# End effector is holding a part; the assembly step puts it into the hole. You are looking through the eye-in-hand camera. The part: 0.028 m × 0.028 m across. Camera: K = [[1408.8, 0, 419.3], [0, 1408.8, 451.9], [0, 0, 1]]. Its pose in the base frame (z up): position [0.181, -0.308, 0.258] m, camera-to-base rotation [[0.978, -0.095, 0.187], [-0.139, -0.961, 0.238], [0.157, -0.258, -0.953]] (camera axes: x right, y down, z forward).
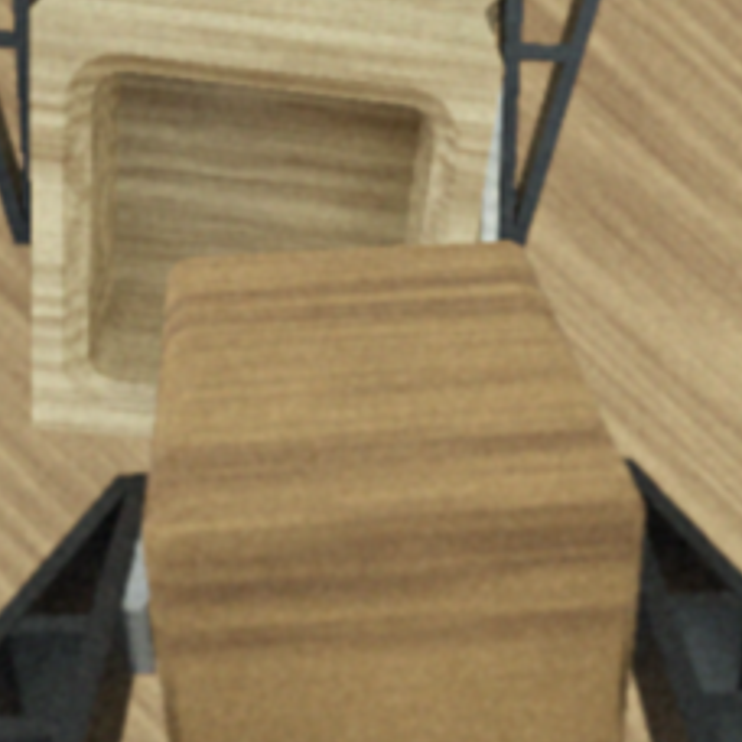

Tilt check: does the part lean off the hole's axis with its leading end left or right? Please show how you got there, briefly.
Leading end at (355, 404)
30 mm back along its center line: (390, 629)
If it were straight, that would be at (356, 626)
The difference has a component of 34.2 px right
At about 15.77 px/mm, that's 34.2 / 15.77 = 2.2 mm
Its tail end leans asin(2.2 / 30) = 4° that way, so its leading end points left
=> Left

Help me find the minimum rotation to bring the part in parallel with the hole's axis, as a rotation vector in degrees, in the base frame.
[-1, -3, -3]

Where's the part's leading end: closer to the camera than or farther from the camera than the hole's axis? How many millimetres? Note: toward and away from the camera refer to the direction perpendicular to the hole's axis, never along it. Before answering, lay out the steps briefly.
Leading end at (355, 404), hole at (254, 258)
Gap along the axis ≈ 13.2 mm
Pushed straight in, it lands at (354, 335)
Its miss has a component of 69.5 px farther from the camera
Scale that way ≈ 10.43 px/mm
Offset = 69.5 / 10.43 = 6.7 mm
=> Farther, 6.7 mm

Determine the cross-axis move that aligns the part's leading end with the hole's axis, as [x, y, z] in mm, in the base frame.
[-8.5, 6.4, 4.2]

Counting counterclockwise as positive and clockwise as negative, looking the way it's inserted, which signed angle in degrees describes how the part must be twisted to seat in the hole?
-8°

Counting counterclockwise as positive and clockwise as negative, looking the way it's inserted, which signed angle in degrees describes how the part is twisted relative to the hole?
8°

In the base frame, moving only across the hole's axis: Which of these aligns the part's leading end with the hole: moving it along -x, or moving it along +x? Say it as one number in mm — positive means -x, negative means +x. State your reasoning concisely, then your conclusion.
Move right ≈ -9.3 mm, along [0.98, -0.18, 0.05]
Move farther from the camera ≈ -6.7 mm, along [-0.09, -0.70, -0.71]
x: -9.3 × 0.98 + -6.7 × -0.09 = -8.5 mm
=> 8.5

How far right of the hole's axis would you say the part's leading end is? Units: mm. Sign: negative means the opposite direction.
9.3

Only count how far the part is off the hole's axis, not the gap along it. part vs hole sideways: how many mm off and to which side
9.3 mm, right

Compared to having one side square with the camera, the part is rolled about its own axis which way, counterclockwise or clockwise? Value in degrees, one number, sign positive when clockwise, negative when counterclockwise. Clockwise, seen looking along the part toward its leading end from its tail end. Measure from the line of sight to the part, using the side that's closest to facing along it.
6

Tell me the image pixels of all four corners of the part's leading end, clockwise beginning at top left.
(178, 264), (517, 246), (509, 526), (207, 548)

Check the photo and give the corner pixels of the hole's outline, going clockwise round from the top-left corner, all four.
(88, 73), (440, 114), (398, 418), (83, 389)

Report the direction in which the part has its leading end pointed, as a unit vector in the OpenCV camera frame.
[-0.11, -0.50, 0.86]

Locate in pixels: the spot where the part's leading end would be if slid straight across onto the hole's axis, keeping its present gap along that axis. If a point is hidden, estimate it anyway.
(244, 321)
